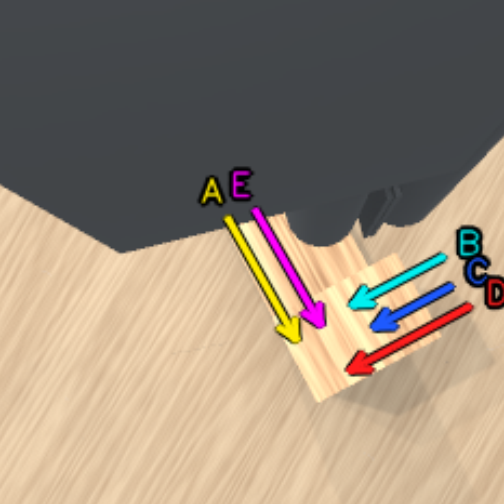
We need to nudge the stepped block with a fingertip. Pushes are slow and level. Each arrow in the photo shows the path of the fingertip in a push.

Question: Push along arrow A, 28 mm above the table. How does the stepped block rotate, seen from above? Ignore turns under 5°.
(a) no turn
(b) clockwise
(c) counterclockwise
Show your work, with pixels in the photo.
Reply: The push goes from (228, 218) to (295, 339).
In the photo, it goes mostly down.
The center of mass is at (335, 310).
The push's line passes left of the center of mass.
Pushing down, left of the center of mass, turns it counterclockwise.
Answer: c
